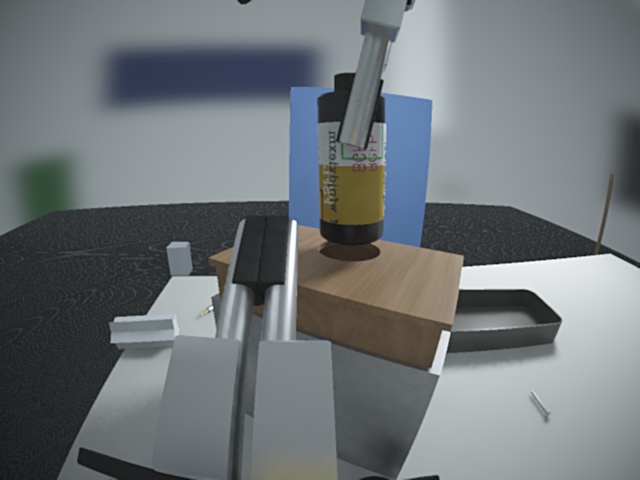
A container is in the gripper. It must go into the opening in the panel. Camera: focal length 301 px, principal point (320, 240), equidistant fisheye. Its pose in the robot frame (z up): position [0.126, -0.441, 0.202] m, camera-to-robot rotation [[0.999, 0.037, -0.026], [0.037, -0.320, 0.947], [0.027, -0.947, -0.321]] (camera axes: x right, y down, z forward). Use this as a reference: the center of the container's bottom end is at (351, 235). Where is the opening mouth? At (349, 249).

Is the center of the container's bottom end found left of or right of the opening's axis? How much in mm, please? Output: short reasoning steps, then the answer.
Leading end at (351, 235), opening at (349, 249)
Gap along the axis ≈ 10.3 mm
Pushed straight in, it lands at (350, 250)
Its miss has a component of 1.2 px right
Scale that way ≈ 1.54 px/mm
Offset = 1.2 / 1.54 = 0.8 mm
Answer: 0.8 mm right

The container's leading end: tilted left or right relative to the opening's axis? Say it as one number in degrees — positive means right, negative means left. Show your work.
Leading end at (351, 235)
50 mm back along its center line: (351, 155)
If it were straight, that would be at (355, 155)
The difference has a component of 3.7 px left
At about 1.68 px/mm, that's 3.7 / 1.68 = 2.2 mm
Its upper end leans asin(2.2 / 50) = 3° that way, so its leading end points right
Answer: 3

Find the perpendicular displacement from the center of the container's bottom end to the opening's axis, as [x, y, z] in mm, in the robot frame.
[-0.6, 2.6, 0.0]

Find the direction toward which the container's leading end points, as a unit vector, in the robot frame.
[0.05, 0.01, -1.00]

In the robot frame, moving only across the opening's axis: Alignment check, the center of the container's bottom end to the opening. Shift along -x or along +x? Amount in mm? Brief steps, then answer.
Move right ≈ -0.8 mm, along [1.00, -0.08, 0.00]
Move farther from the camera ≈ 2.6 mm, along [0.08, 1.00, 0.00]
x: -0.8 × 1.0 + 2.6 × 0.08 = -0.6 mm
Answer: 0.6 mm -x

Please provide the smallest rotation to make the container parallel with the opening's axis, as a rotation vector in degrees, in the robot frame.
[0, 3, 0]

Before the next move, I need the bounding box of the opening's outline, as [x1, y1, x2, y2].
[317, 239, 380, 261]

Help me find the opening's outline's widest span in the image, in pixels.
63

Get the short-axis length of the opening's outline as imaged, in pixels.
22

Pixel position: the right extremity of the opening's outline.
(380, 251)

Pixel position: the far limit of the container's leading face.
(351, 227)

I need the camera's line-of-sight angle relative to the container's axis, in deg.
72

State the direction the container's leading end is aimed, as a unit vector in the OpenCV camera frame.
[0.02, 0.94, 0.33]

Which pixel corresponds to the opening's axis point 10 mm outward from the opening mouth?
(350, 234)

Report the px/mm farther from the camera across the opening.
0.5
